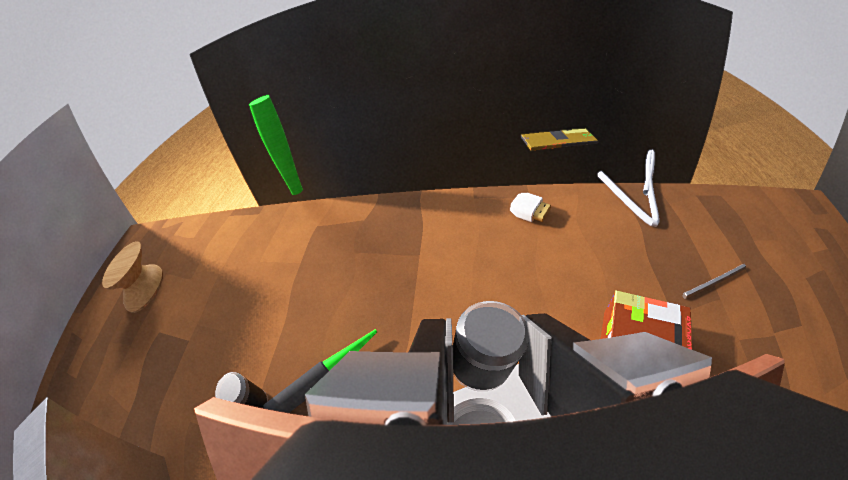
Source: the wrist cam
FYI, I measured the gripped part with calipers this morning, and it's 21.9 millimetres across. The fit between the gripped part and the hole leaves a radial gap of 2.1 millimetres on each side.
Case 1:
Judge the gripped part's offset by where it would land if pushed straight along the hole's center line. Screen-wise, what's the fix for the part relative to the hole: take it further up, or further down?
Take it further down on the screen.
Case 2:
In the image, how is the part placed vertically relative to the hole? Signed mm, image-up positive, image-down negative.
+22 mm
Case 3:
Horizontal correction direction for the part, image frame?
left
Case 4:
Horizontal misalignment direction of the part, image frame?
right
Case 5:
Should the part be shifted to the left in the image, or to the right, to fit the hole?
It should be shifted to the left.
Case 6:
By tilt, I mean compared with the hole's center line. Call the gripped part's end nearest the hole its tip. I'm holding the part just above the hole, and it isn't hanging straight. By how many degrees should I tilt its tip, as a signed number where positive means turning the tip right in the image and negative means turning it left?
10°
